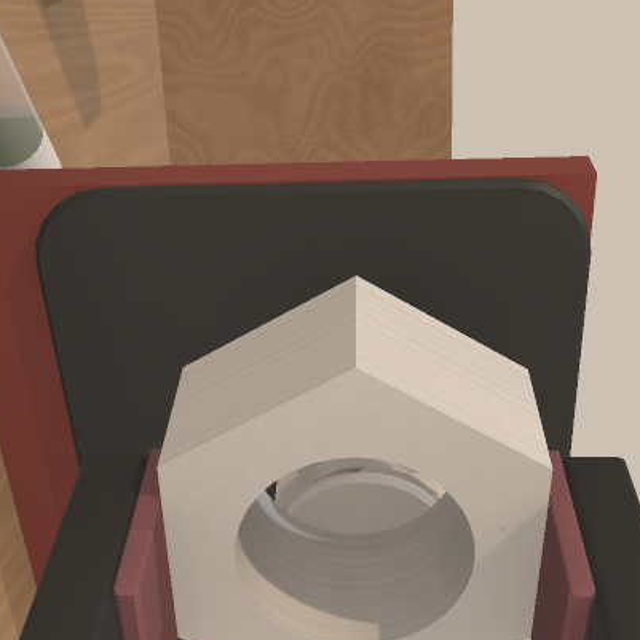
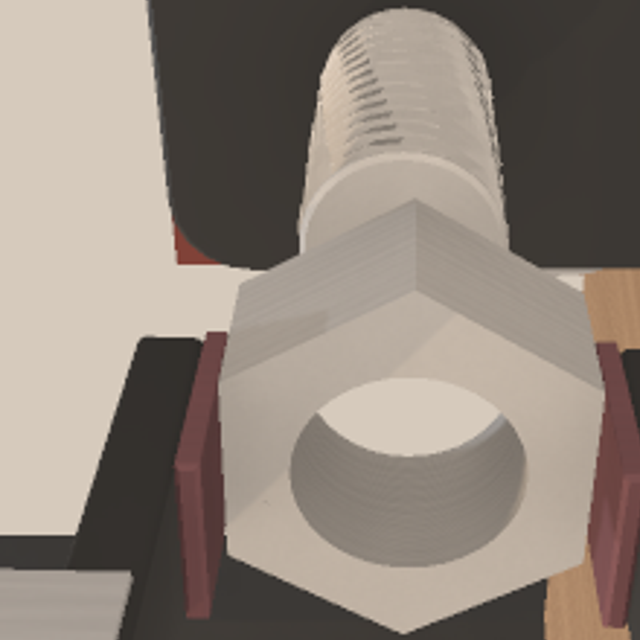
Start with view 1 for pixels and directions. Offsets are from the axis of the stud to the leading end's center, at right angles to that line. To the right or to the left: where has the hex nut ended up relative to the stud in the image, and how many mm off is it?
To the left, 1 mm
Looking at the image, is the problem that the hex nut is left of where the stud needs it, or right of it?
It's left of it.
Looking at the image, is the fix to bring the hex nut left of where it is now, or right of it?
The fix is to bring it right.
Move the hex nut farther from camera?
Yes
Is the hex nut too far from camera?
No
